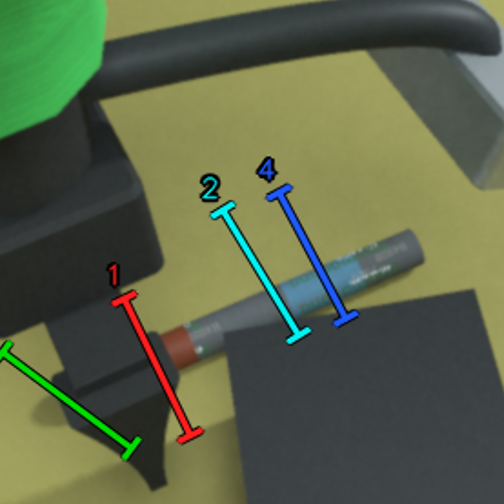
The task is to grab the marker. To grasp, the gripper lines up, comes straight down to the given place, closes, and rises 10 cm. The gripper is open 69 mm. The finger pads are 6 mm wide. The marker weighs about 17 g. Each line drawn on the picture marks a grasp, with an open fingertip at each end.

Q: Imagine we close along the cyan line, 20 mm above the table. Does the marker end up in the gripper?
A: No.
